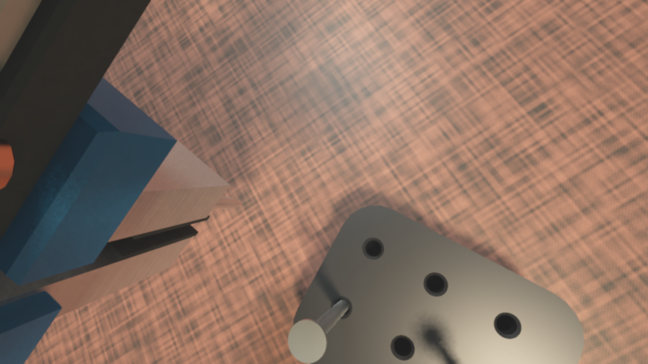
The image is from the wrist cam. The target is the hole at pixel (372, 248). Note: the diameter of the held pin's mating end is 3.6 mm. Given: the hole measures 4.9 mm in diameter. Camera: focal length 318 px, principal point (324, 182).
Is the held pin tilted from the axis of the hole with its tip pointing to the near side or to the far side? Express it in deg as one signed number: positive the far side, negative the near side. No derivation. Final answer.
-3

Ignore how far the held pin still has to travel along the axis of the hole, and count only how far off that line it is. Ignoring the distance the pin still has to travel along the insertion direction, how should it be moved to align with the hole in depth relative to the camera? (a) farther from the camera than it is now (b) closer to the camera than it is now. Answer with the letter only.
b

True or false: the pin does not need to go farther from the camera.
True

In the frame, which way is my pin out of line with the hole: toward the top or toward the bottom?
top

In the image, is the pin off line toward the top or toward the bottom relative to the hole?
Toward the top

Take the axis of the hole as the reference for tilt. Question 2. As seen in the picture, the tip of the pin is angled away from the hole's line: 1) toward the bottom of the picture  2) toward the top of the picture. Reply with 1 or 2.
2
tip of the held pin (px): (241, 203)
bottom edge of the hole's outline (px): (371, 256)
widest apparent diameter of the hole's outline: 17 px
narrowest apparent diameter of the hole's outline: 16 px
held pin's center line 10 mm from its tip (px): (221, 203)
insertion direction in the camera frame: [0.25, 0.18, 0.95]
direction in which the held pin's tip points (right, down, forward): [0.32, 0.09, 0.94]

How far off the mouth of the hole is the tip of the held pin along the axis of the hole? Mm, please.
Unclear when looking along the axis: about 0 to 8 mm. A side view would help.
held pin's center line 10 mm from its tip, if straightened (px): (224, 199)
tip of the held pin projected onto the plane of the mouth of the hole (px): (250, 205)
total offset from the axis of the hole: 43 mm
